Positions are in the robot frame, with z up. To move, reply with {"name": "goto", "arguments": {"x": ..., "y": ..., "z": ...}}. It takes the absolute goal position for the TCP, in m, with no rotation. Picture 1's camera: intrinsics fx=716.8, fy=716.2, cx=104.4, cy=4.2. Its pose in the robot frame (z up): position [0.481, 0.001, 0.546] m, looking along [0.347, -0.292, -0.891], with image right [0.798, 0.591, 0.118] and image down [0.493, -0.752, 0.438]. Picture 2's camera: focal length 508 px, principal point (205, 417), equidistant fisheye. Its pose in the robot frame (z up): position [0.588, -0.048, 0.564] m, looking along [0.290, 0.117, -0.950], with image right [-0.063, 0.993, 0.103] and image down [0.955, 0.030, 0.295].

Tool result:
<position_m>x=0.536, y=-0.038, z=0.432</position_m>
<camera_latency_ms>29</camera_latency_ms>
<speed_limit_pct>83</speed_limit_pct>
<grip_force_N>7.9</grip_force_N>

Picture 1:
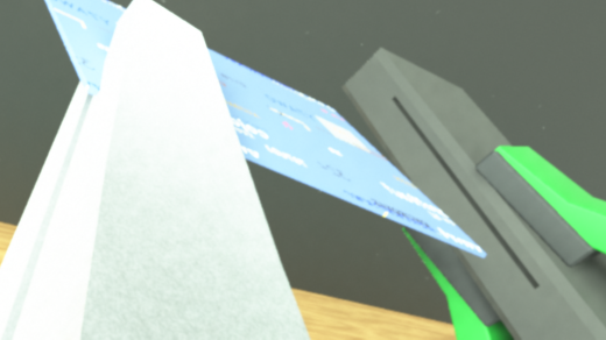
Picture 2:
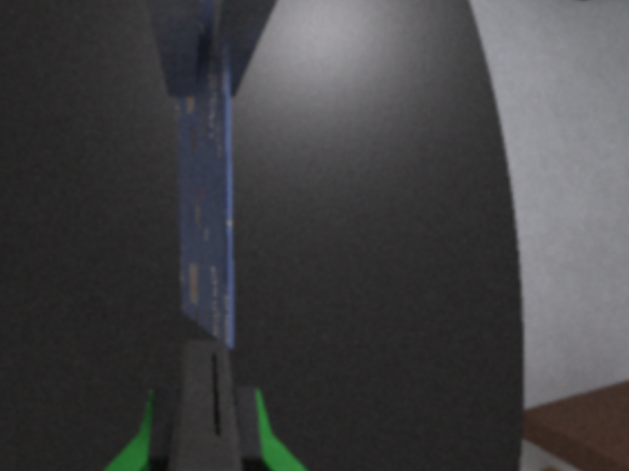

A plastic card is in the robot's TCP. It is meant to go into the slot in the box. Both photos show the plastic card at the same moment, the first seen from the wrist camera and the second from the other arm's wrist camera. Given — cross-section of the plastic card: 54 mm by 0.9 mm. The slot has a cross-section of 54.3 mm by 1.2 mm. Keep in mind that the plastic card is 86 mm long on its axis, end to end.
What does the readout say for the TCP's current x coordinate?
0.536

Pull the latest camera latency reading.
29 ms
